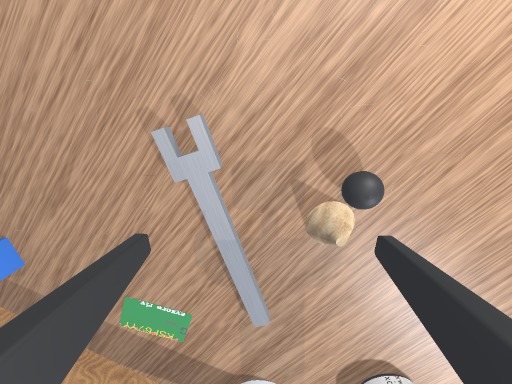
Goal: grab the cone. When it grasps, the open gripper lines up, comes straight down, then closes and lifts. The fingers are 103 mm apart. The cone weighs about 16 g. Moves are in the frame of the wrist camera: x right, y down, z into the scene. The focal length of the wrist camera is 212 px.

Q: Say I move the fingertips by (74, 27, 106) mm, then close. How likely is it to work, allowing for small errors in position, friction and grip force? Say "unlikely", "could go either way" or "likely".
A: unlikely
